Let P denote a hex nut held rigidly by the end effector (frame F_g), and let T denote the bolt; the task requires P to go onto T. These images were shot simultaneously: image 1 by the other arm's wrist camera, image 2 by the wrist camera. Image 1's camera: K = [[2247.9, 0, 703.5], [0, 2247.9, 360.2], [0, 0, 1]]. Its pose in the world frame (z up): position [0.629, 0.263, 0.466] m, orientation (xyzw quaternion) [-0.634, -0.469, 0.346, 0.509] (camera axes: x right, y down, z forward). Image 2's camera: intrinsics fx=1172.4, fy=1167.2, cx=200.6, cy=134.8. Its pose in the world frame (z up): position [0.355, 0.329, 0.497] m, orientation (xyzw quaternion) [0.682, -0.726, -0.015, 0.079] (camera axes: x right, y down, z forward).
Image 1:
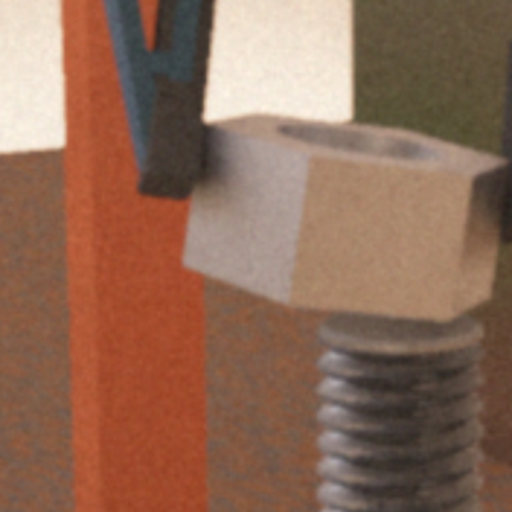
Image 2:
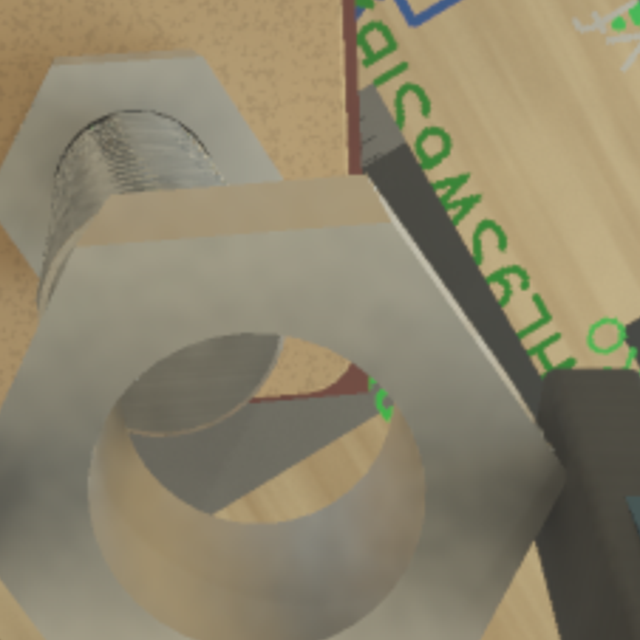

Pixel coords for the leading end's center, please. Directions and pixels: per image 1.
(340, 283)
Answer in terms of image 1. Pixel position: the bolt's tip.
(400, 323)
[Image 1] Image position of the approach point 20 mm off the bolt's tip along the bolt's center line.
(401, 182)
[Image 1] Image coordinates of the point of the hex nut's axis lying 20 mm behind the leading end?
(360, 144)
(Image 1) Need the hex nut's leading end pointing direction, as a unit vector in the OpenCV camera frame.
[-0.18, 0.96, 0.20]
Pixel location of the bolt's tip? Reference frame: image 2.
(164, 319)
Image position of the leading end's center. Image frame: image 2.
(256, 395)
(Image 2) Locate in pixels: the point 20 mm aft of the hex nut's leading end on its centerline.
(255, 493)
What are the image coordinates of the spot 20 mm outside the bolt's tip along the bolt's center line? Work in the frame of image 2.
(182, 395)
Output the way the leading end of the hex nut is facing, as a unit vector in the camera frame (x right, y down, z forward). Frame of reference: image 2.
[0.05, -0.13, 0.99]
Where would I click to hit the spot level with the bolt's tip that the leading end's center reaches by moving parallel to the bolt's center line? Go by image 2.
(249, 378)
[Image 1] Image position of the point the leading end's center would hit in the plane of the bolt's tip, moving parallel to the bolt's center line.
(340, 315)
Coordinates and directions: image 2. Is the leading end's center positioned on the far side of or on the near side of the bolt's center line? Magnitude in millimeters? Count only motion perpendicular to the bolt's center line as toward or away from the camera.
far side, 7.9 mm
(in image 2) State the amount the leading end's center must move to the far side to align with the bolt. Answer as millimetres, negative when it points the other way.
-7.9
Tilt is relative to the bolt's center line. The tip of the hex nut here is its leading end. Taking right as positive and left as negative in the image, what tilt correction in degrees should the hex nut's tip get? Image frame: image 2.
-8°
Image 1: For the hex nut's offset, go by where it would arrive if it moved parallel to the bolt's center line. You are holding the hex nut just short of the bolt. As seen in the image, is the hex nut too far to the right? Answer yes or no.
No
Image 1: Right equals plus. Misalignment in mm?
-8.5 mm
